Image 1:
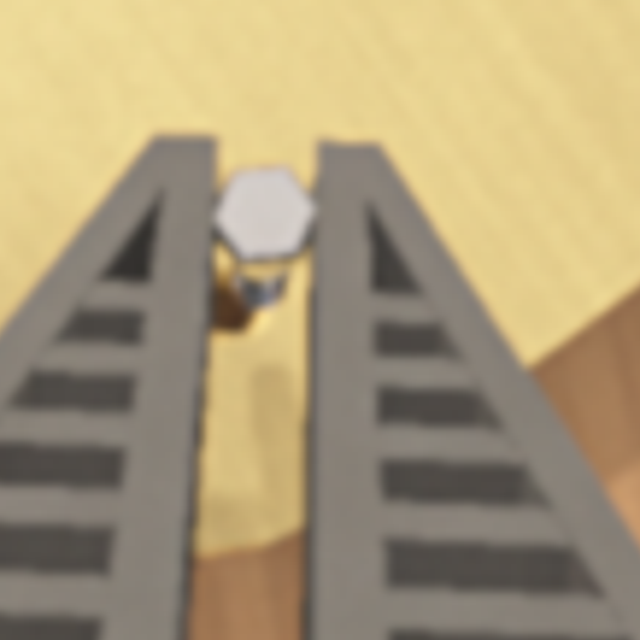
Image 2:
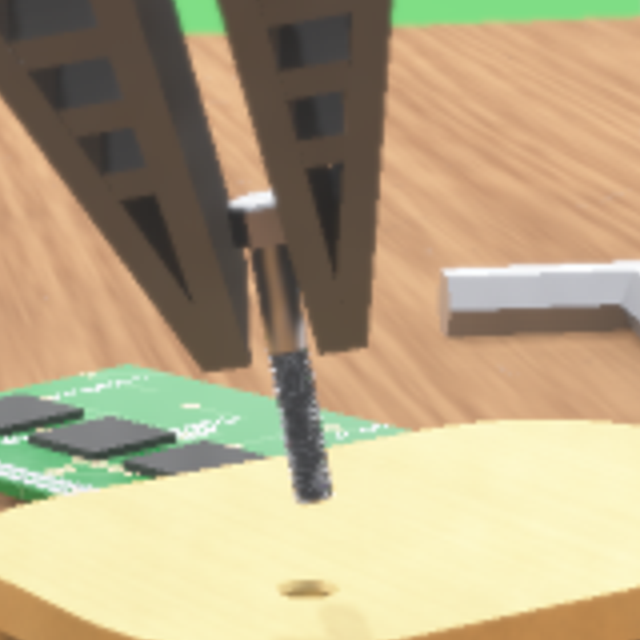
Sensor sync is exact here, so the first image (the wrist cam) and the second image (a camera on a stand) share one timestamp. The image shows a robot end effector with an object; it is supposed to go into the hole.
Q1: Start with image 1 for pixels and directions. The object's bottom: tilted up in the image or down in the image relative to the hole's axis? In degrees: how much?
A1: up, 1 degree

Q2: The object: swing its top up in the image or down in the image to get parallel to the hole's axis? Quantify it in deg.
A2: up, 1 degree

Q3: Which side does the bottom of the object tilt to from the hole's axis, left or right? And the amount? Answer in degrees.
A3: right, 10 degrees

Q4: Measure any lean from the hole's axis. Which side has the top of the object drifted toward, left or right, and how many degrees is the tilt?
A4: Left, 10°

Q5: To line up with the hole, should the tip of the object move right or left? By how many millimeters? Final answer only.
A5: left, 1 mm
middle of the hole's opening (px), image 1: [232, 304]
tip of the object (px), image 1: [261, 285]
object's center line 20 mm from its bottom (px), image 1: [264, 217]
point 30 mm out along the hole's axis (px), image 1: [338, 195]
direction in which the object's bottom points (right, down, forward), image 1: [-0.04, 0.16, 0.99]
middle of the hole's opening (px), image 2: [306, 589]
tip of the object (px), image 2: [314, 498]
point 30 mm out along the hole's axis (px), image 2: [307, 160]
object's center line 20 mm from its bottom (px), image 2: [265, 217]
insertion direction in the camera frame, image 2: [0.03, 0.94, 0.35]
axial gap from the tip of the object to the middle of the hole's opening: 7 mm
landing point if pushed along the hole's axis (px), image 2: [313, 589]
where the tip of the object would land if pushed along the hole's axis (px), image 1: [241, 306]
